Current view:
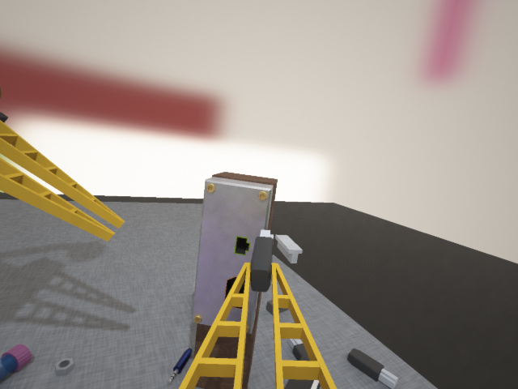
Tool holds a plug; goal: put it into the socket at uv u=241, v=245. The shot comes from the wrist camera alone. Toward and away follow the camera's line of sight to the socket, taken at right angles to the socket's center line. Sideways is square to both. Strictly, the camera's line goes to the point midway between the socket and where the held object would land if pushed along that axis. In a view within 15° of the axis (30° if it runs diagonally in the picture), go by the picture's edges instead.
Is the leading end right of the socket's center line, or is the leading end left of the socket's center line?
Right

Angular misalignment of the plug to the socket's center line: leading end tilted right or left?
Left

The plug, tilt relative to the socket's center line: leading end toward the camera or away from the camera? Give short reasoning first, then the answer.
If it were straight, the plug would be seen about 19° from end-on
It's seen about 28° from end-on
Its rear end leans 28 - 19 = 9° away from the camera, so its leading end points toward the camera
Answer: Toward

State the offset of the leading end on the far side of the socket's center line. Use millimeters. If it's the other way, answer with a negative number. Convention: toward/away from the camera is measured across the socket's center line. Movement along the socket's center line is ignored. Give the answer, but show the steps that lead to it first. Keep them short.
Leading end at (265, 237), socket at (241, 245)
Gap along the axis ≈ 2.8 mm
Pushed straight in, it lands at (265, 236)
Its miss has a component of 18.8 px toward the camera
Scale that way ≈ 1.32 px/mm
Offset = 18.8 / 1.32 = 14.2 mm
Answer: -14.2

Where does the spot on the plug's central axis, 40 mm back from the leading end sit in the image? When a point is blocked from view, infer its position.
(261, 271)

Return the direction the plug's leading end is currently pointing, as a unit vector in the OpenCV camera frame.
[0.09, -0.32, 0.94]
